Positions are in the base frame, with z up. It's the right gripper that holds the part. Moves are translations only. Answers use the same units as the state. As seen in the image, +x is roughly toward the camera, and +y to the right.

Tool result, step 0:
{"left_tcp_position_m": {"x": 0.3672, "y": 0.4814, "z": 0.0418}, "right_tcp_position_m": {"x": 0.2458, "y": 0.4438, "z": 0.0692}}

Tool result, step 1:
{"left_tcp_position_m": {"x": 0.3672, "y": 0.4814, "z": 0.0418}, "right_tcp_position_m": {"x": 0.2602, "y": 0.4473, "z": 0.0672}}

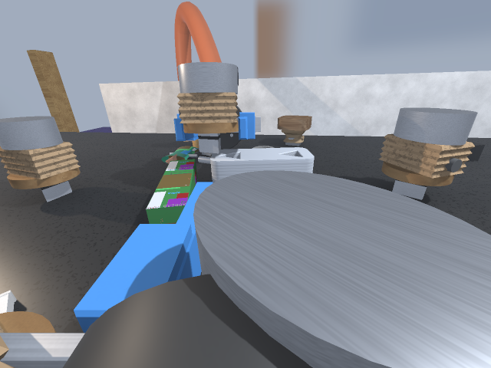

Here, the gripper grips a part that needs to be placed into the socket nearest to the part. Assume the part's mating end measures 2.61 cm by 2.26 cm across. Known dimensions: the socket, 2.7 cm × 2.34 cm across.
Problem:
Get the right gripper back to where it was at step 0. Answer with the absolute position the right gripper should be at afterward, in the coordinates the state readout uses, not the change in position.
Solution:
{"x": 0.2458, "y": 0.4438, "z": 0.0692}

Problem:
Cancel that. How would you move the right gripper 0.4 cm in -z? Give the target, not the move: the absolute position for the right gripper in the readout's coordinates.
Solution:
{"x": 0.2602, "y": 0.4473, "z": 0.0632}
